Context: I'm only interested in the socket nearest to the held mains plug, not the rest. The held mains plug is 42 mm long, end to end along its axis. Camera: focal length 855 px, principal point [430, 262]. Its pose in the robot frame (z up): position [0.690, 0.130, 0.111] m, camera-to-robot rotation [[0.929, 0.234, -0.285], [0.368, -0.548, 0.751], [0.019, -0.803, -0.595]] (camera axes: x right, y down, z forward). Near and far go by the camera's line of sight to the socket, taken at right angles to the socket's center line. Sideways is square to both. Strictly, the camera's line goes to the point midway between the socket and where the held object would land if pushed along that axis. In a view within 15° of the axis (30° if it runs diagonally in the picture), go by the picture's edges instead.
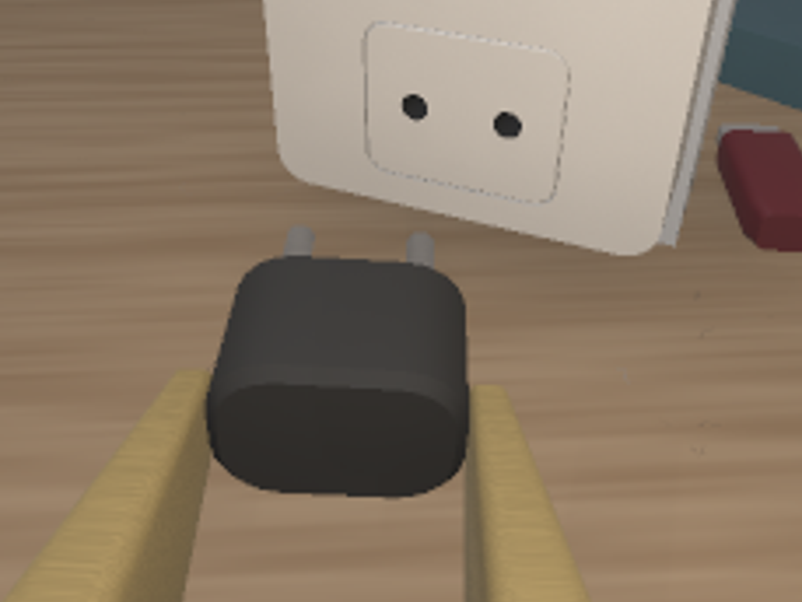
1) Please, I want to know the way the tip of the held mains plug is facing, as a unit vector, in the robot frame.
[-0.36, 0.93, 0.03]
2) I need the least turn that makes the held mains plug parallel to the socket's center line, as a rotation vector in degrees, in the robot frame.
[-2, 0, -21]
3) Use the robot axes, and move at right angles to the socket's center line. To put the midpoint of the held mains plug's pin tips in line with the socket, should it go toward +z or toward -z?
+z
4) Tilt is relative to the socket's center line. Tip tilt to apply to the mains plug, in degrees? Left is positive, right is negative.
-19°
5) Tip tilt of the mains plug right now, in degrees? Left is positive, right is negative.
+19°
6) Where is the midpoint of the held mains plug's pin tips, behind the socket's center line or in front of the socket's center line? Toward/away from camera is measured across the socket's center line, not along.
behind
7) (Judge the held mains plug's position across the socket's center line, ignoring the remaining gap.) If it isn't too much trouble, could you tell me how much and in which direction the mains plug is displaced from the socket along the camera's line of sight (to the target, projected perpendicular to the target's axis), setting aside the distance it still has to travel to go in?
4 mm away from the camera
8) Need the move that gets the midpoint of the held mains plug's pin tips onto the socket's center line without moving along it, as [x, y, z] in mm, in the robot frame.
[2.1, 0.0, 3.2]
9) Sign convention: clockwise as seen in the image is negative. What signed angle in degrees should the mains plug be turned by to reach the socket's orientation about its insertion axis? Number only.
3
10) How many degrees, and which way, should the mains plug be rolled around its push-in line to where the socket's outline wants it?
3° counterclockwise.
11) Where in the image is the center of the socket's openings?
[460, 116]
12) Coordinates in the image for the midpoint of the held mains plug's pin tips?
[361, 237]
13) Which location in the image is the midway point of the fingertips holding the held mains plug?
[342, 402]
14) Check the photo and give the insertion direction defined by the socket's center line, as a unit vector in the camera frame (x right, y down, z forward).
[0.37, -0.55, 0.75]
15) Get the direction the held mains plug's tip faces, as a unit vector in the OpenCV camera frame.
[0.01, -0.62, 0.78]
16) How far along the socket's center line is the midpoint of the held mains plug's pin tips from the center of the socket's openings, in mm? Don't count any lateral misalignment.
40 mm
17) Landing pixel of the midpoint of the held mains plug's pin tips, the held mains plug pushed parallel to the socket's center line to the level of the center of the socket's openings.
[449, 129]
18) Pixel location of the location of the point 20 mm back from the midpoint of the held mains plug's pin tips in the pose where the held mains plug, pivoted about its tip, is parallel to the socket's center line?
[300, 311]
